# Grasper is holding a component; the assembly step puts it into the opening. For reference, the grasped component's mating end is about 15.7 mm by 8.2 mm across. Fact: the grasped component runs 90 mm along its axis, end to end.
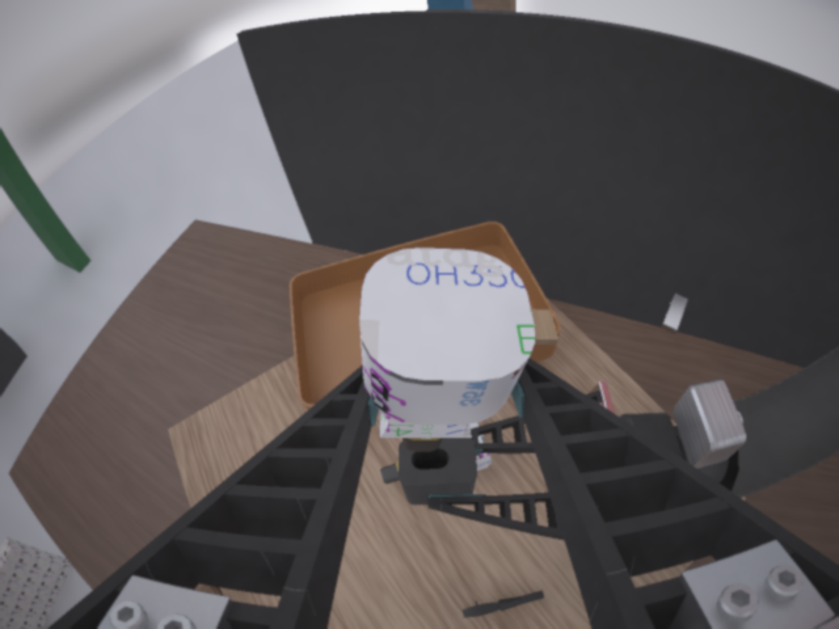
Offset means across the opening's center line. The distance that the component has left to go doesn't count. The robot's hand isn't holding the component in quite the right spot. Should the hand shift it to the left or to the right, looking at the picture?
It should shift it to the right.
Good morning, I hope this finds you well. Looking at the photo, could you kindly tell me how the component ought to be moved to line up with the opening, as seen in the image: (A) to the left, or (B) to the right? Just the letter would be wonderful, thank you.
B
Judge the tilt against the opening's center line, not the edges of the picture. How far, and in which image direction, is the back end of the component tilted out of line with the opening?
7° to the right
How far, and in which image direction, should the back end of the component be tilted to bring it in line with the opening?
7° to the left
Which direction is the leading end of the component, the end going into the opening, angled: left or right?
left
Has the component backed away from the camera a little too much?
No
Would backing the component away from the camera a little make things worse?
No
